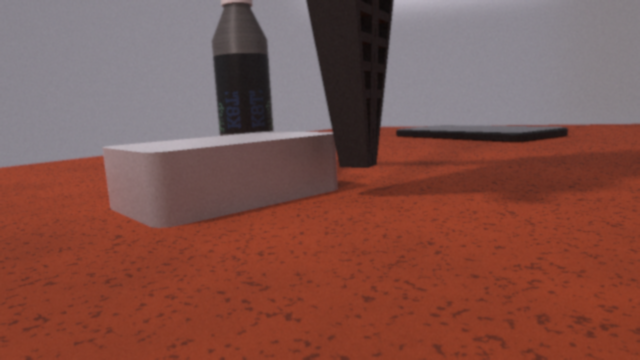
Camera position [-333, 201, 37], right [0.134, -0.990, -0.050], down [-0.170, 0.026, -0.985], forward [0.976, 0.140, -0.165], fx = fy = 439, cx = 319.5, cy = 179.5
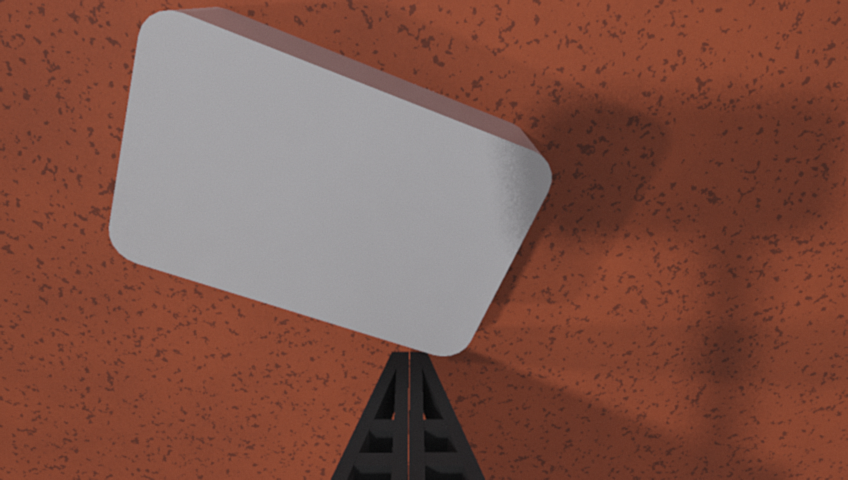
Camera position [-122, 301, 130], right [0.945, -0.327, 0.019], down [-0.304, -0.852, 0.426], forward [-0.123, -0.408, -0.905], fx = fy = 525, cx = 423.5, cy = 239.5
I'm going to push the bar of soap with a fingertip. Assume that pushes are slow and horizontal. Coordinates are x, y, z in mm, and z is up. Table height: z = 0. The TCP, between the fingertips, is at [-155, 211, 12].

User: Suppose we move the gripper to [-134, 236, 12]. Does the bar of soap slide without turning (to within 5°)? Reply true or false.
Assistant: false

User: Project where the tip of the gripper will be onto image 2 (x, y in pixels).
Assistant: [455, 272]

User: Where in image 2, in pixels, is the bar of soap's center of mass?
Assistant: [334, 189]

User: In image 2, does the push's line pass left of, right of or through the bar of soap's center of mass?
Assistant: Right of it

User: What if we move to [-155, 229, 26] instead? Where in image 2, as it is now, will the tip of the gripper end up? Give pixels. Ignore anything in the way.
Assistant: [382, 348]

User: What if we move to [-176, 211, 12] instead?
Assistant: [341, 389]
